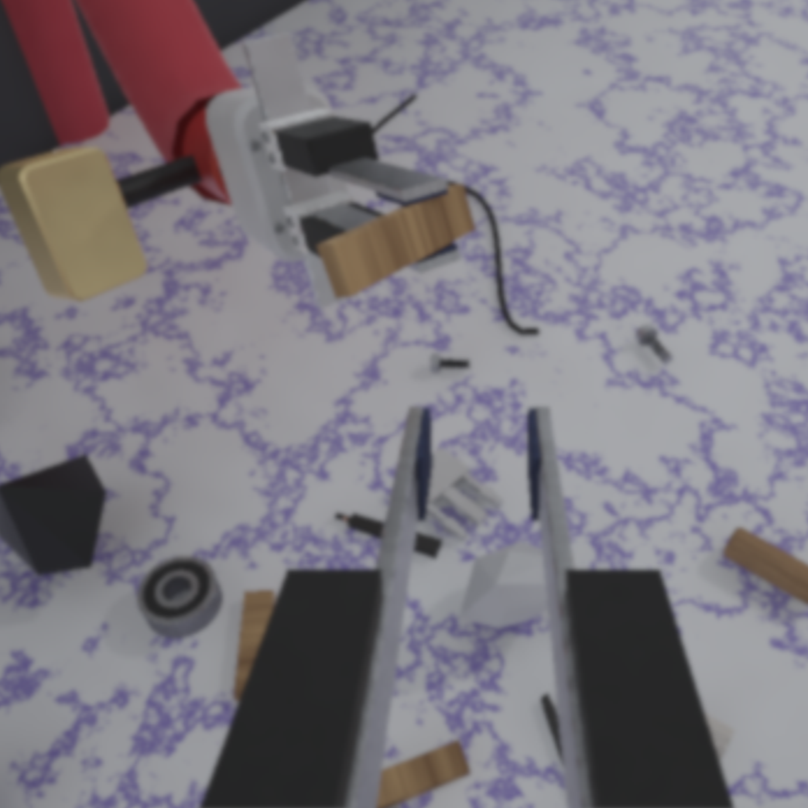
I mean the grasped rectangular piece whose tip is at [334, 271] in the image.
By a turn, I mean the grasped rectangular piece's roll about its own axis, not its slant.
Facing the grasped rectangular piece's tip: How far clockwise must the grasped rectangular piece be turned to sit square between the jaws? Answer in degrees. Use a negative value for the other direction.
+8
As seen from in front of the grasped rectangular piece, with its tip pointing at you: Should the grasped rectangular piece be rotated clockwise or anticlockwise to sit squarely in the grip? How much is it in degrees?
8° clockwise
